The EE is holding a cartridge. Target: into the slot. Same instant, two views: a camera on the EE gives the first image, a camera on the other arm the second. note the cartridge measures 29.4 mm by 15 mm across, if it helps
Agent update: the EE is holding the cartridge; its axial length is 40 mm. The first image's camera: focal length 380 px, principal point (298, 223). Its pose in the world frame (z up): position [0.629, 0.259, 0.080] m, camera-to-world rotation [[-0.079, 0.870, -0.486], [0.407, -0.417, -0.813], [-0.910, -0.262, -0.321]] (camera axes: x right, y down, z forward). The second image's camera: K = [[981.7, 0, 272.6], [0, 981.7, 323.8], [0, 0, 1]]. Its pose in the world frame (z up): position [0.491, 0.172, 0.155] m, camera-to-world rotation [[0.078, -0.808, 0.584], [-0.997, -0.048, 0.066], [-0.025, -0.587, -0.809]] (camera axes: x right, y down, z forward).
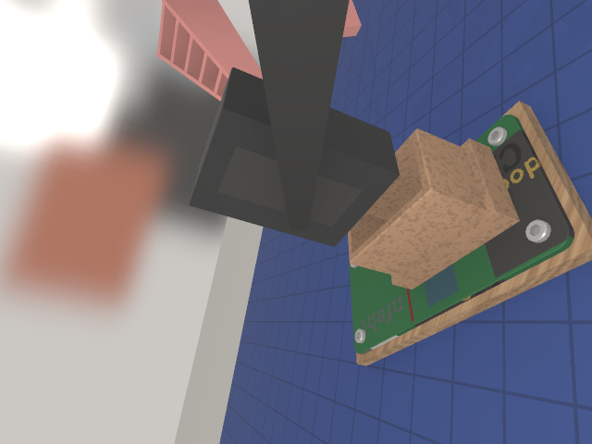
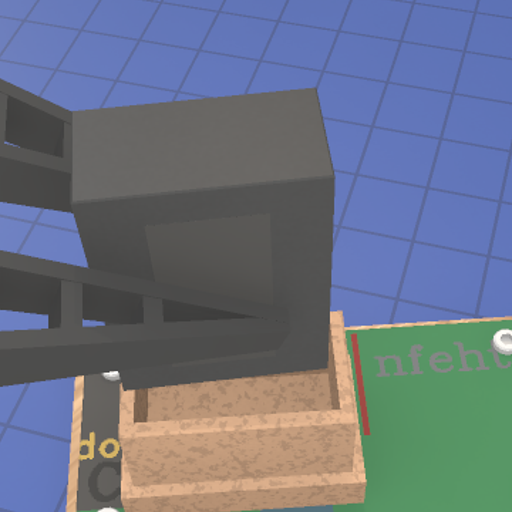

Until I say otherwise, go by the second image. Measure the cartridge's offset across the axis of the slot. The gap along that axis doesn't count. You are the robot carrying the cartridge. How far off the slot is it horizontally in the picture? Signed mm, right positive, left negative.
-1.4 mm
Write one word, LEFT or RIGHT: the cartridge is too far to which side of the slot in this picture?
LEFT
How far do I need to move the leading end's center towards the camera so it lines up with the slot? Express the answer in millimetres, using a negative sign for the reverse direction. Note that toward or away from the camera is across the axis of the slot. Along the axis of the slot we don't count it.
1.4
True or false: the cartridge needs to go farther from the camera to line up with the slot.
False
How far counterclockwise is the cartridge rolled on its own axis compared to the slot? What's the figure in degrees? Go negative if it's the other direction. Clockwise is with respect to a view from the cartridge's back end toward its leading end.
3
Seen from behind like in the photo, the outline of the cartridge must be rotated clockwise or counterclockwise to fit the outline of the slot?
clockwise
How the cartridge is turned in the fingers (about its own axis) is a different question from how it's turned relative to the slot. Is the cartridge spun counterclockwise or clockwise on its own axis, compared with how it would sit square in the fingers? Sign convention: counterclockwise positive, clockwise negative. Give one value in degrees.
0
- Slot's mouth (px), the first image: (380, 200)
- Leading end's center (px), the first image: (361, 193)
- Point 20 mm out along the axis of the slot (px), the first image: (313, 177)
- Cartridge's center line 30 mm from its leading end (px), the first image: (250, 154)
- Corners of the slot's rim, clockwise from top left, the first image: (411, 139), (422, 188), (352, 253), (349, 208)
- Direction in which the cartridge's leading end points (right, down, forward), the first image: [0.91, 0.27, 0.31]
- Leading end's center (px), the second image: (221, 337)
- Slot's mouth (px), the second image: (235, 370)
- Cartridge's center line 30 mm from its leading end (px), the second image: (205, 199)
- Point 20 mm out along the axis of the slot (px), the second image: (226, 290)
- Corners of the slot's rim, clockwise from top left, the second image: (135, 333), (330, 321), (340, 409), (133, 422)
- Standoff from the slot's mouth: 6.9 mm
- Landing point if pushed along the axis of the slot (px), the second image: (225, 363)
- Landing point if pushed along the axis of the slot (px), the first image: (383, 200)
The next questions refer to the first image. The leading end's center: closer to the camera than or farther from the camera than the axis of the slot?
Closer
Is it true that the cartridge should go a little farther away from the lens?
Yes
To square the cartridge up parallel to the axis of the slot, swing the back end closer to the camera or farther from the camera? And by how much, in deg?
0°
